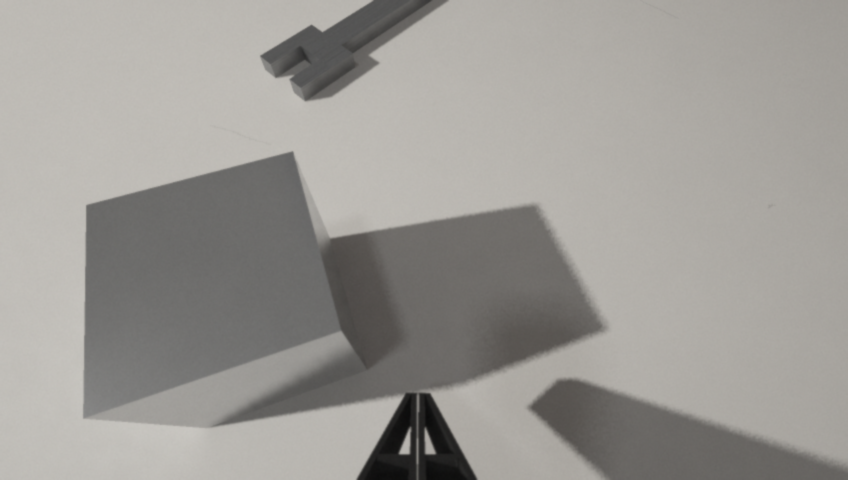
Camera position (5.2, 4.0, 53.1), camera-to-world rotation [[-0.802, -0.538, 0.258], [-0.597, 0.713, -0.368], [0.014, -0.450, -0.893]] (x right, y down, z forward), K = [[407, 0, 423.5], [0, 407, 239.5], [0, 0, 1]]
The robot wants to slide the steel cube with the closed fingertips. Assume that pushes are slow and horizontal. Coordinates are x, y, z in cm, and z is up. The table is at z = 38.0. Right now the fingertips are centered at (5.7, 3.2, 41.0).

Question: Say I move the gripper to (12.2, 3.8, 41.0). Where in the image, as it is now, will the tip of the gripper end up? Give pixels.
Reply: (241, 290)

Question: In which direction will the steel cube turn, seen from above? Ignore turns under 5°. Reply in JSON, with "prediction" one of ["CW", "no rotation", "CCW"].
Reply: {"prediction": "CCW"}
